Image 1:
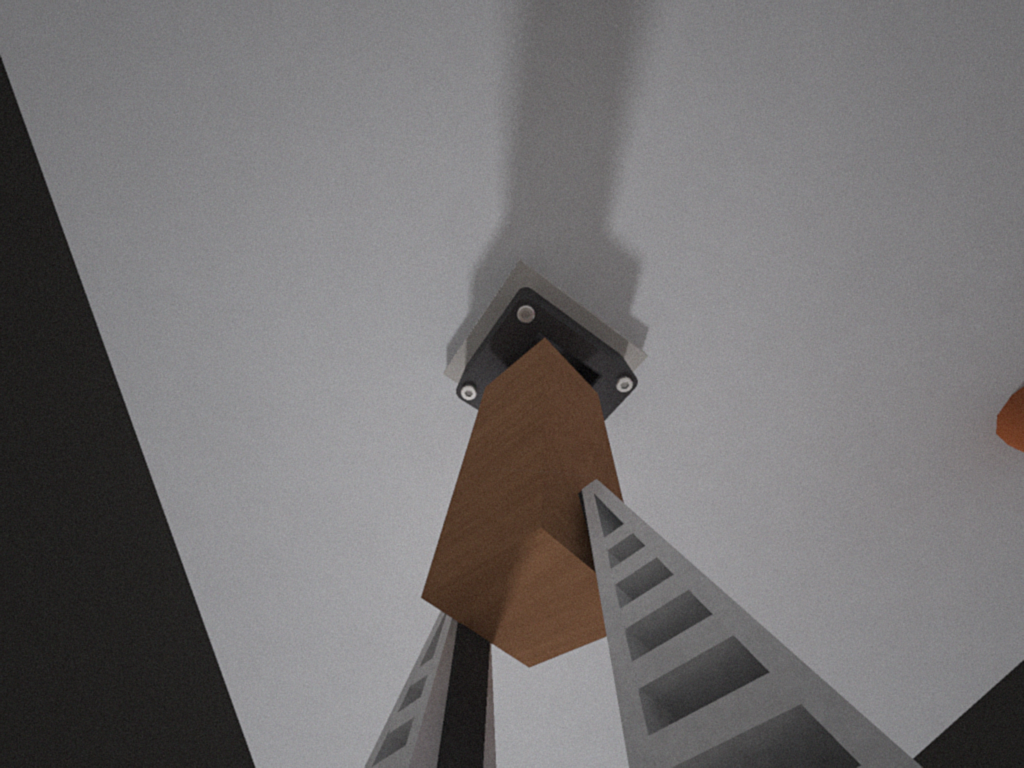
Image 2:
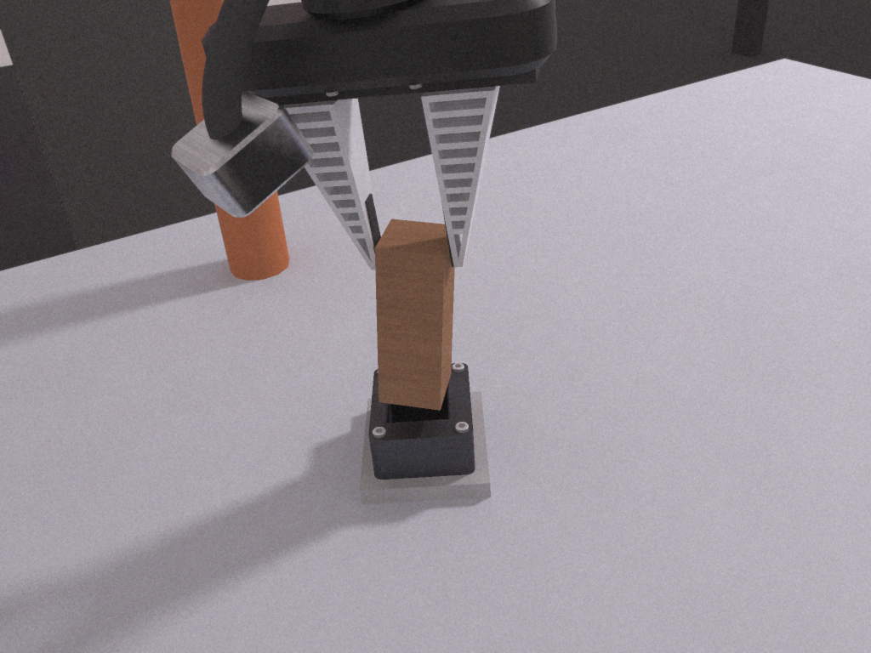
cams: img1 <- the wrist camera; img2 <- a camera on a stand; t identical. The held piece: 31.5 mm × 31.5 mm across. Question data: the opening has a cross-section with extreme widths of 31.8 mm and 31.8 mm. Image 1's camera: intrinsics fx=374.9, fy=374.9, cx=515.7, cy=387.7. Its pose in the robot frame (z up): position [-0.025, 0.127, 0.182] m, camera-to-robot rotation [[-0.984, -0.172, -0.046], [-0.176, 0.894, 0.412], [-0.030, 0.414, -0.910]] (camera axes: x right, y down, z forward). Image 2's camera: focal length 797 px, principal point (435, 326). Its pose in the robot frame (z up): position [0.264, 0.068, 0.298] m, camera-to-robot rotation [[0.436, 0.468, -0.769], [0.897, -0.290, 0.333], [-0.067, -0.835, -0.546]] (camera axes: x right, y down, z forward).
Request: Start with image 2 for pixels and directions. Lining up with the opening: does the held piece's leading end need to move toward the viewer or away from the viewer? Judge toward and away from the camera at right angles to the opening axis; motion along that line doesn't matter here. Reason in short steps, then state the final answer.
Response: Image 2: tip at (415, 387), opening at (417, 400)
Image 1: tip at (541, 390), opening at (546, 383)
Let g be the gap along the axis, d the offset away from image 2's camera, and s the offset to the right in image 2
s ≈ -0.2 mm
In image 2 it looks 6.8 mm out along the axis: 0.78 g + 0.62 d = 6.8
In image 1 it looks -2.4 mm across the axis (right is positive): 0.78 d - 0.63 s = -2.4
Solving: g = 11.3 mm, d = -3.2 mm
=> Away
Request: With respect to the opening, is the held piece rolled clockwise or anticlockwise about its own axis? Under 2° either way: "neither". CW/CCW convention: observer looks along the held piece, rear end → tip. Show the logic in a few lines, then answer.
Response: Across its tip, its midline runs from (386, 383) to (445, 391)
Matched to the opening, that would run from (385, 387) to (446, 387)
So it's rolled about 12° clockwise
=> Clockwise
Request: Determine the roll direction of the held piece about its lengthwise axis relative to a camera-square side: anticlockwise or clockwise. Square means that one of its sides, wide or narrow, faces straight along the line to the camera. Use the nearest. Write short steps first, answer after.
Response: Across its tip, its midline runs from (386, 383) to (445, 391)
Square to the camera, that would run from (385, 387) to (446, 387)
So it's rolled about 12° clockwise
=> Clockwise
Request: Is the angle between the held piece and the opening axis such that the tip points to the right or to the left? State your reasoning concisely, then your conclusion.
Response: Tip at (415, 387)
50 mm back along its center line: (416, 304)
If it were straight, that would be at (407, 305)
The difference has a component of 8.8 px to the right
At about 2.07 px/mm, that's 8.8 / 2.07 = 4.3 mm
Its rear end leans asin(4.3 / 50) = 5° that way, so its tip points to the left
=> Left
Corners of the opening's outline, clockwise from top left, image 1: (538, 332), (599, 375), (553, 428), (494, 390)
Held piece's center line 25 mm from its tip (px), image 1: (540, 426)
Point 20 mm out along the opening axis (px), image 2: (414, 370)
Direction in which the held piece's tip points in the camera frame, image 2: [-0.02, 0.84, 0.54]
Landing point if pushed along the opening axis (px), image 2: (417, 404)
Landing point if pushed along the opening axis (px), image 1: (540, 379)
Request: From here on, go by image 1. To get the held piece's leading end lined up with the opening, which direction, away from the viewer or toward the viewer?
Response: Away
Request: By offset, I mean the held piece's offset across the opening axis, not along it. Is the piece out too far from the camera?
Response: No
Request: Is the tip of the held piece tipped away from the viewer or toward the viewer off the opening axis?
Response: Toward
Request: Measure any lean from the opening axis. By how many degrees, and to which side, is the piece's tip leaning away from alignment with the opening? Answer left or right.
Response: 3 degrees, right
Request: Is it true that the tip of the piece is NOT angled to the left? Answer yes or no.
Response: yes
